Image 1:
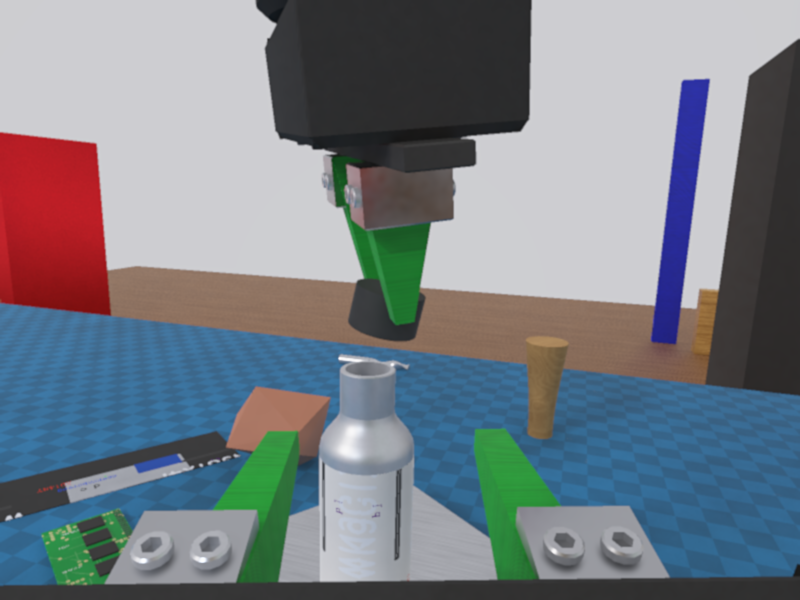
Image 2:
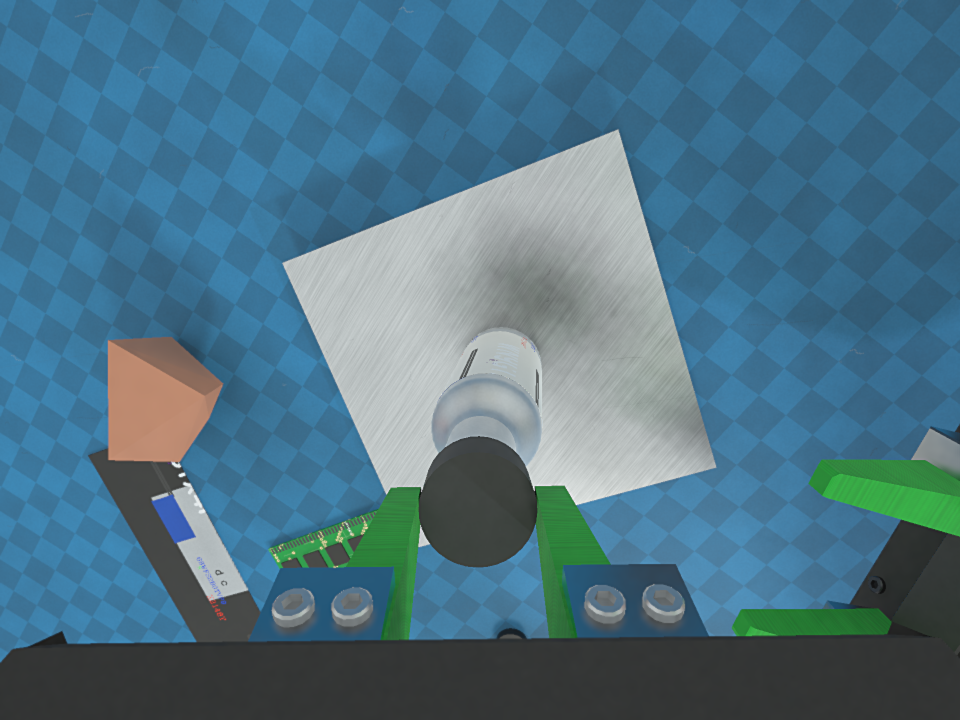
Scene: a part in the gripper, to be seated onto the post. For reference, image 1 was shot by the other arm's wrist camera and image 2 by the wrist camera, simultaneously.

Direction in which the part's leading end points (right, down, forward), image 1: [-0.23, 0.94, 0.25]
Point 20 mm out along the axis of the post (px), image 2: (465, 514)

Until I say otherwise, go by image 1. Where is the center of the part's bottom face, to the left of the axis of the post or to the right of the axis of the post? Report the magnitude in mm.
Right, 4.7 mm

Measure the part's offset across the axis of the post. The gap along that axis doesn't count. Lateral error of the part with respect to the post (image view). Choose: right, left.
Right
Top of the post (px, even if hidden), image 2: (475, 473)
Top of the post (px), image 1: (367, 368)

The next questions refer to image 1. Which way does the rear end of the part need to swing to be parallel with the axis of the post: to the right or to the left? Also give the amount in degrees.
Left, 12°
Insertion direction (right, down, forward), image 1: [-0.02, 0.98, 0.20]
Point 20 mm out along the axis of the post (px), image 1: (368, 314)
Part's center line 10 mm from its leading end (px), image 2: (477, 502)

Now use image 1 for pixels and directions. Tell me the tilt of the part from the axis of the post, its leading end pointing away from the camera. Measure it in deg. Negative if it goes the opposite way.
+4
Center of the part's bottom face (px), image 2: (477, 487)

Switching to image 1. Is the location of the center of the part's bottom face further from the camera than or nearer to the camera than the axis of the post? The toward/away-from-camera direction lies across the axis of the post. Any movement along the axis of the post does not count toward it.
Nearer
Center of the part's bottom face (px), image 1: (381, 328)
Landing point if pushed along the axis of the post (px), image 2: (484, 458)
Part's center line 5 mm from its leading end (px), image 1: (385, 315)
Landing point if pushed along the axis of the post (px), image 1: (381, 369)

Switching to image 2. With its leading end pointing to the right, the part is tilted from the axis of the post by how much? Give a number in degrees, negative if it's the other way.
-4

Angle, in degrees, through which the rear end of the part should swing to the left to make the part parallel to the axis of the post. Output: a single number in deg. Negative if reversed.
+4

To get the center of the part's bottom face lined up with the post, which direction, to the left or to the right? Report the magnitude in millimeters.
Left, 1.4 mm

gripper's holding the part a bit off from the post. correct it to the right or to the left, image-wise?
to the left
